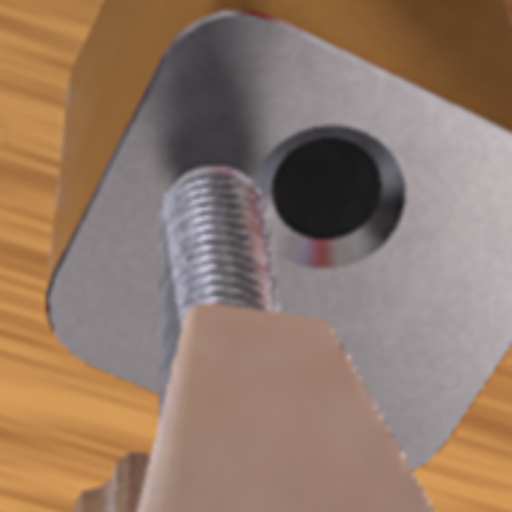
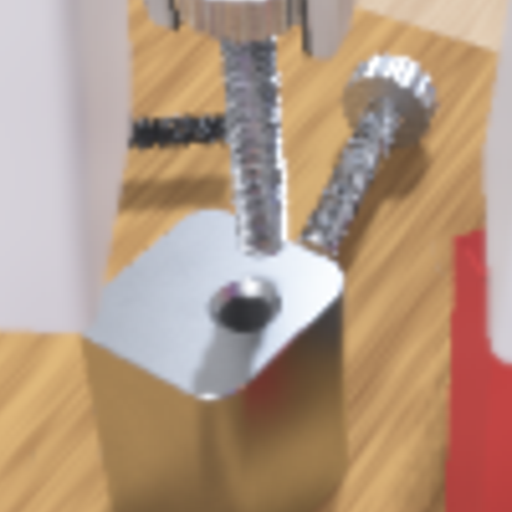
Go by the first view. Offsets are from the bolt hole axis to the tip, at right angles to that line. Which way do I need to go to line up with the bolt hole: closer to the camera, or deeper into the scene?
Deeper into the scene.
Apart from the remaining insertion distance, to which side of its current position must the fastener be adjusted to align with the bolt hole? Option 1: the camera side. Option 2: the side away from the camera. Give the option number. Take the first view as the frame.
2
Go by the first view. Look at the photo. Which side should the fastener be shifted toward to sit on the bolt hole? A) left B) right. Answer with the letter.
B
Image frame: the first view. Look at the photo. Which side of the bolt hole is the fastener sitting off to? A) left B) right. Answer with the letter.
A
